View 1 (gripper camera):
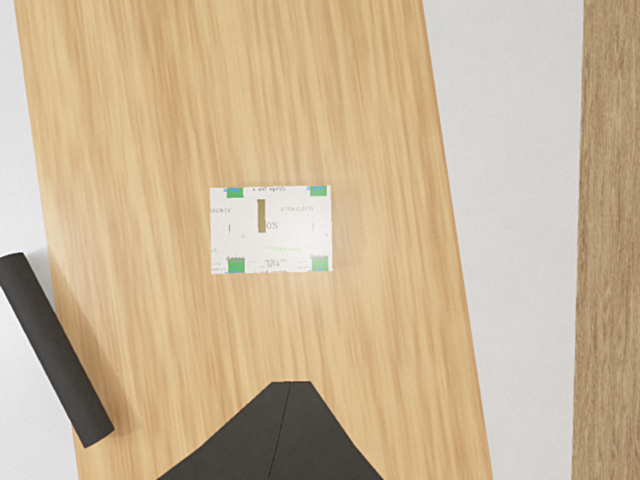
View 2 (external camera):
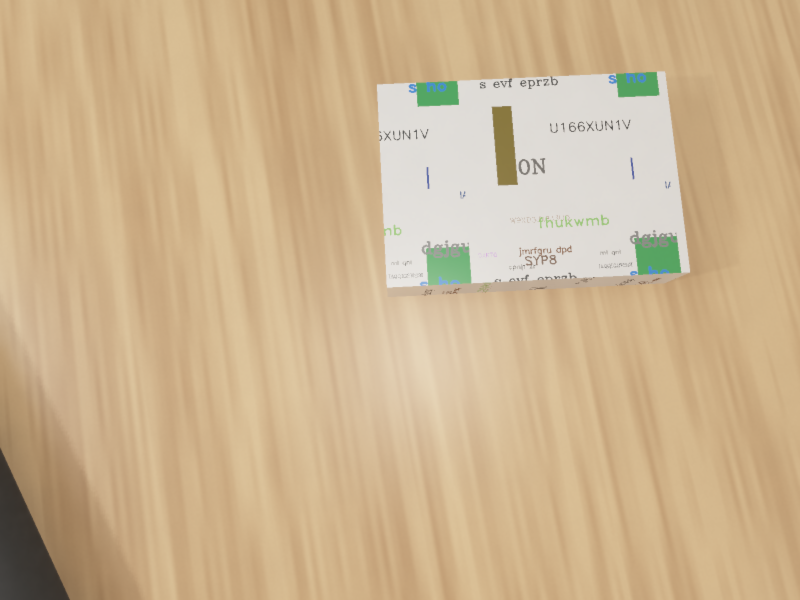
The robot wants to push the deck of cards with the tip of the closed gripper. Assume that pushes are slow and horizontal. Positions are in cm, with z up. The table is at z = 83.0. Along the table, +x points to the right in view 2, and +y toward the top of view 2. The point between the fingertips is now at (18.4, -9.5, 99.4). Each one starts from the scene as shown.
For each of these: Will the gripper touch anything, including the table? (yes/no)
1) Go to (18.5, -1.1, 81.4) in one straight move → yes
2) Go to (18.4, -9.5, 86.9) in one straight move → no
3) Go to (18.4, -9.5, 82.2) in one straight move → yes
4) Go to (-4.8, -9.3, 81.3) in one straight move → yes
